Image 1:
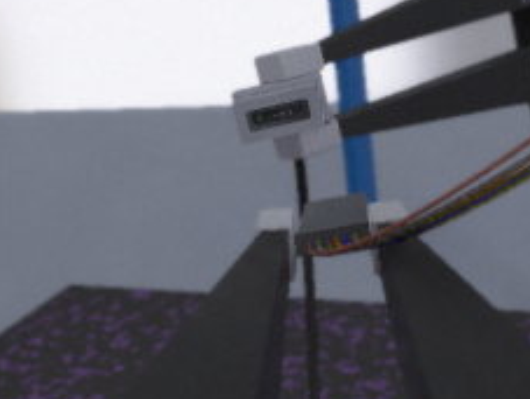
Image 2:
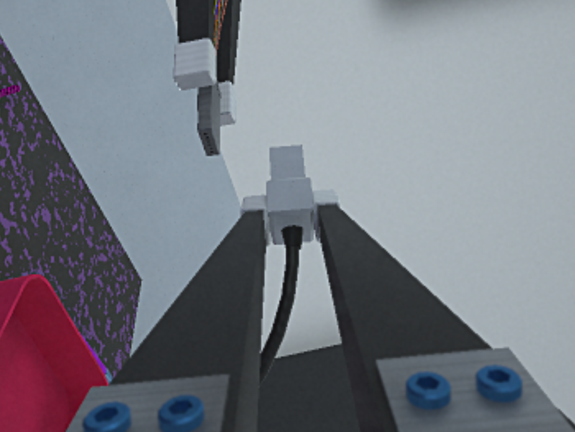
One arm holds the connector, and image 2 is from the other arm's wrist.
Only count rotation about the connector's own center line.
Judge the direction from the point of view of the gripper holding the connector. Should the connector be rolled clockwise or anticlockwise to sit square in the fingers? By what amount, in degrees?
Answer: Clockwise, 7.6 degrees
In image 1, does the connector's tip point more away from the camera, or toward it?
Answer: Away
